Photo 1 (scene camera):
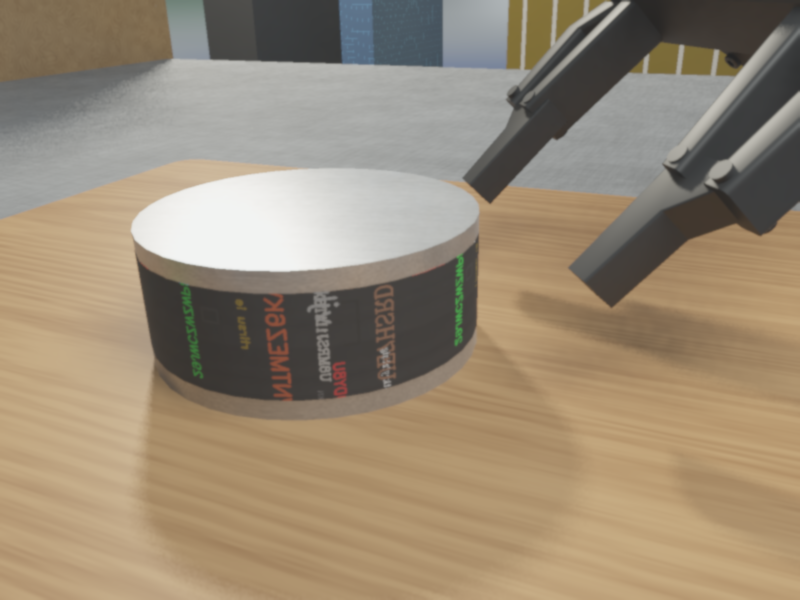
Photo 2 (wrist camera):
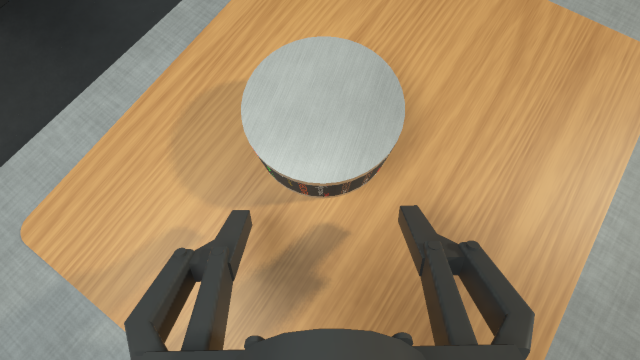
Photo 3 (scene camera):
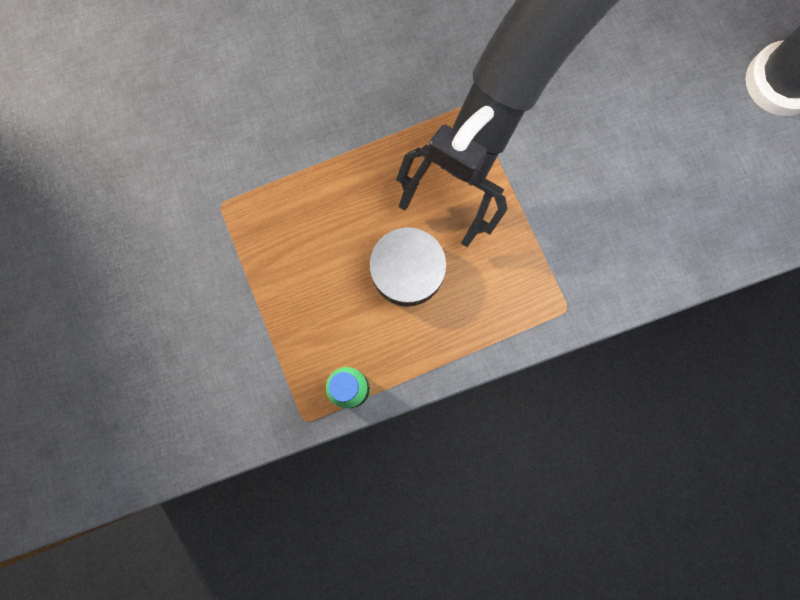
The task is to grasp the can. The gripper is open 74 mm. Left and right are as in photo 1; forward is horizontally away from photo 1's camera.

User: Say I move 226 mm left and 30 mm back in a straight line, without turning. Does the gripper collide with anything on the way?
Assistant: Yes
